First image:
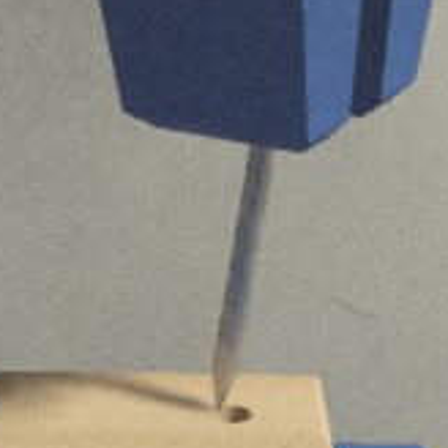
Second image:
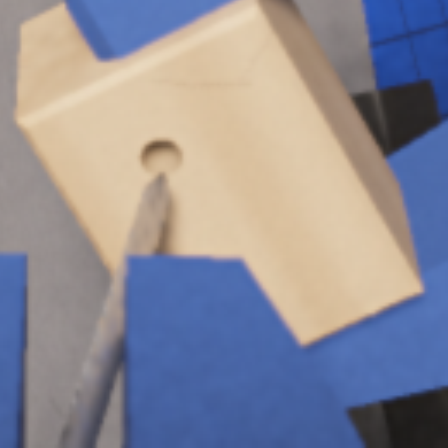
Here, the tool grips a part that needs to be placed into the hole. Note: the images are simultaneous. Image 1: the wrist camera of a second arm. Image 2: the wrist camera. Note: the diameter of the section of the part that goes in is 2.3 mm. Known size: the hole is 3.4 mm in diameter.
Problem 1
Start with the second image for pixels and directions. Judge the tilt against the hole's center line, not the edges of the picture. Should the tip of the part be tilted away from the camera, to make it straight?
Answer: No
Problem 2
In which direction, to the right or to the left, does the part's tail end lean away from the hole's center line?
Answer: left
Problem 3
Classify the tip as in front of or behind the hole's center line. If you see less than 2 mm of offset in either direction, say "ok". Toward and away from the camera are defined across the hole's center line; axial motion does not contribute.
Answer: ok
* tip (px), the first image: x=218, y=409
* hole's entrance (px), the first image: x=232, y=414
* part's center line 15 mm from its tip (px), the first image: x=247, y=238
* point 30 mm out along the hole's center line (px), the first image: x=241, y=73
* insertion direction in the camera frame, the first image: [-0.02, 0.98, 0.18]
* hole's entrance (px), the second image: x=161, y=157
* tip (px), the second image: x=163, y=173
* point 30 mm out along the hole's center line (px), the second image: x=173, y=391
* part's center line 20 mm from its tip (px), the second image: x=122, y=301
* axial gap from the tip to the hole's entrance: 0.2 mm
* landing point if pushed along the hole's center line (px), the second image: x=163, y=172
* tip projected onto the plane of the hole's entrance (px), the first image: x=218, y=411
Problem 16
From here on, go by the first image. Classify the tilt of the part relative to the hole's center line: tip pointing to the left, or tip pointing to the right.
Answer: left
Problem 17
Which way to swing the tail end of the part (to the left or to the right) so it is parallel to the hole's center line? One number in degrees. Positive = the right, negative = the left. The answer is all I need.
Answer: -8.1
